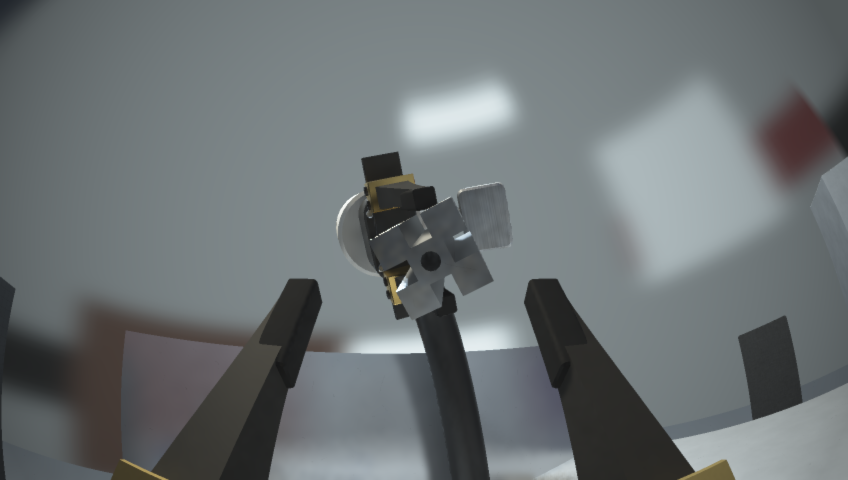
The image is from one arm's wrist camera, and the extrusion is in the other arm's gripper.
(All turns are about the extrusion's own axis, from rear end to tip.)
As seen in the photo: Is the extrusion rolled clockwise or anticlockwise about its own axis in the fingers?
anticlockwise
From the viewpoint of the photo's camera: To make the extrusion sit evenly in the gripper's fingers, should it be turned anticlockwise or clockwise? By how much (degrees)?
17° clockwise
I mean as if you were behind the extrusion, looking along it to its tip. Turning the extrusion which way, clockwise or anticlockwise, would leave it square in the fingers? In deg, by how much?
17° anticlockwise
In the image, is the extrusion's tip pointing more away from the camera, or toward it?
toward
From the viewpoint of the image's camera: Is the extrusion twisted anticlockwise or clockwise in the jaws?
anticlockwise
